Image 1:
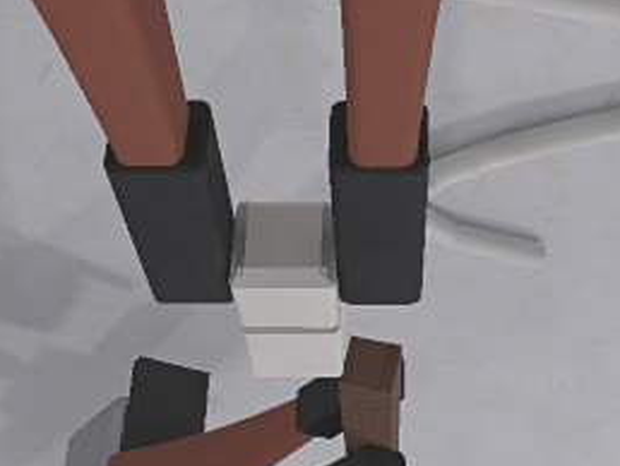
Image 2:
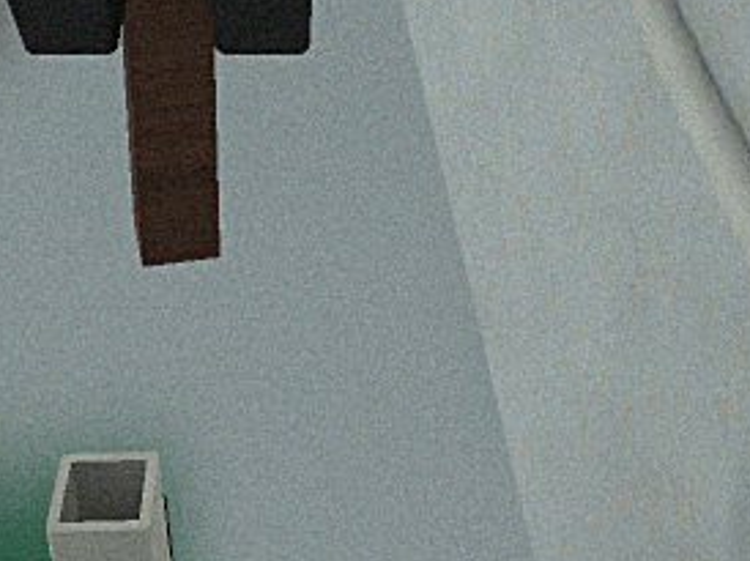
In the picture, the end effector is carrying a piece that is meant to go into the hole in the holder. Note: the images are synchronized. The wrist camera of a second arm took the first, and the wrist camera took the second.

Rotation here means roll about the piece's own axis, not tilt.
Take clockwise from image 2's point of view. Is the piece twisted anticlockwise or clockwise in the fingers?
Anticlockwise
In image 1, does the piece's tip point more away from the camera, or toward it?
Toward
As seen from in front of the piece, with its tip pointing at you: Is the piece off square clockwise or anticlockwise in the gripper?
Clockwise
